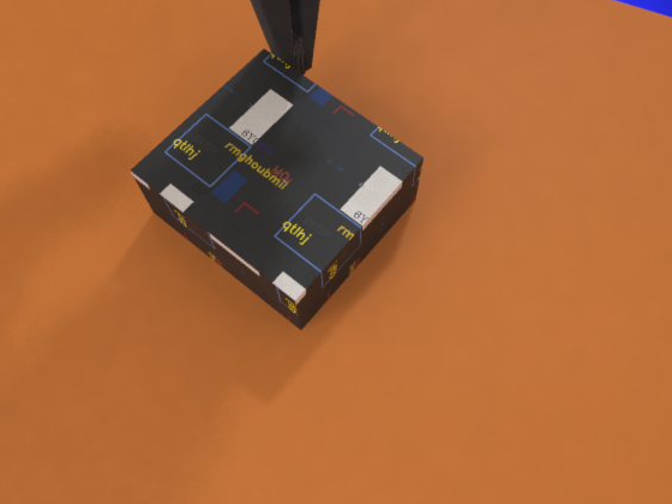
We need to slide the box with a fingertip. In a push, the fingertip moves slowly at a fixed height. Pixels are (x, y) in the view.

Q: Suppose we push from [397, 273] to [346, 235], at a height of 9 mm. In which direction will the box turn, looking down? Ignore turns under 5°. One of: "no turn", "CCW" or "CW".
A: no turn
